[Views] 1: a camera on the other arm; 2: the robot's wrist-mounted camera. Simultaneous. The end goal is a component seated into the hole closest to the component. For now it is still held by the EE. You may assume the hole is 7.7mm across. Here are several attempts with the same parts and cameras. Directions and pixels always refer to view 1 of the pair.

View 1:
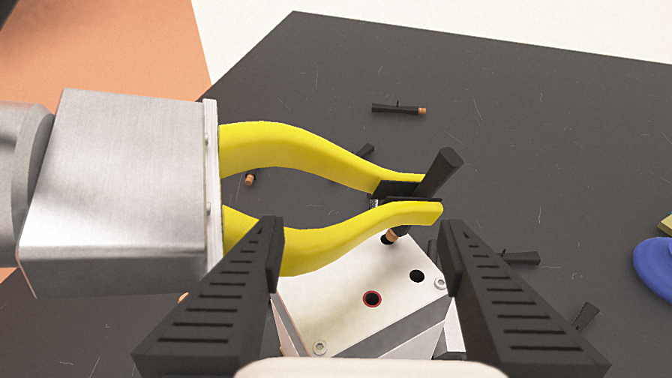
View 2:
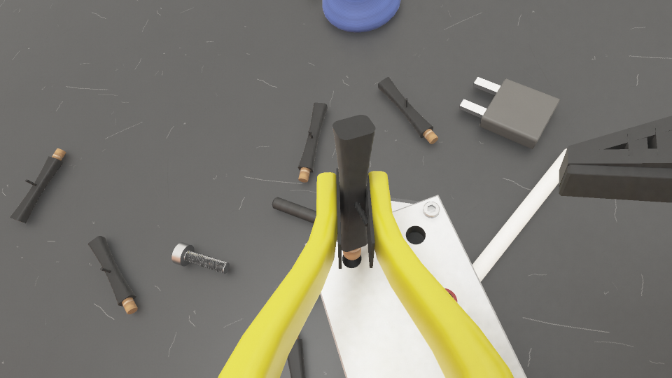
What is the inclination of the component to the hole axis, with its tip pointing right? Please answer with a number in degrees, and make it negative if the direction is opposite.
-19

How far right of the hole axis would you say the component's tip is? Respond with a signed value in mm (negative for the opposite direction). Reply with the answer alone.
1.7

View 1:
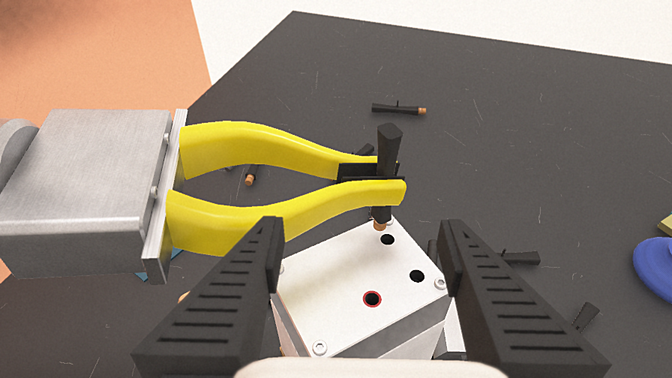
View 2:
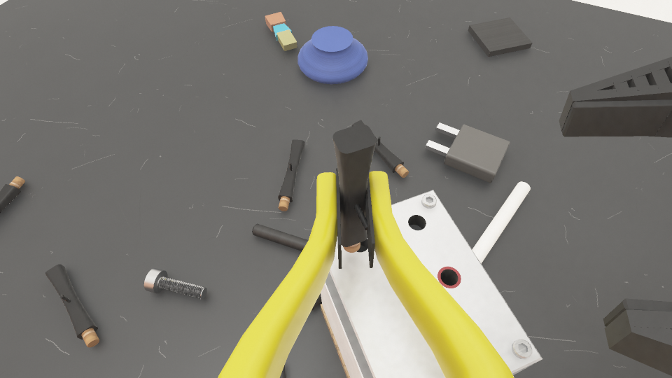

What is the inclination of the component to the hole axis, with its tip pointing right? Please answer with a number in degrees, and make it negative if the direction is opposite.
0

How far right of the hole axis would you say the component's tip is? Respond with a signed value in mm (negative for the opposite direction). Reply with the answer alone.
-5.0

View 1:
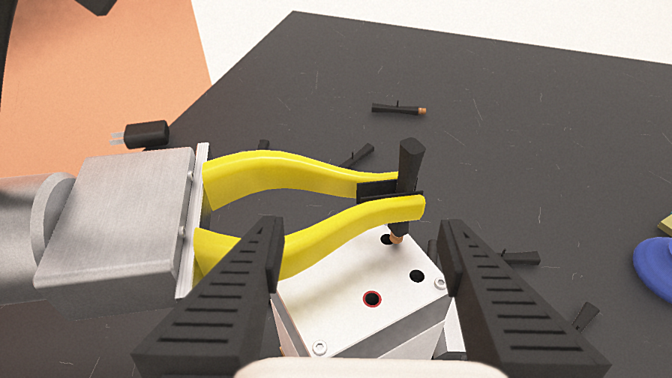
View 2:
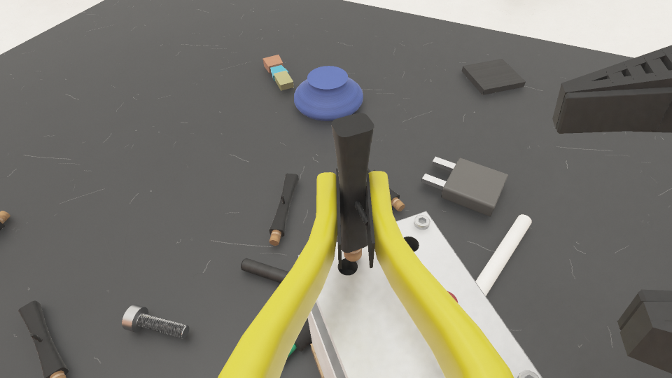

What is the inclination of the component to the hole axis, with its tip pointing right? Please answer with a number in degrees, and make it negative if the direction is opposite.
-1

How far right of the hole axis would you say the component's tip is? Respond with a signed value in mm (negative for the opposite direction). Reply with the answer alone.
4.6
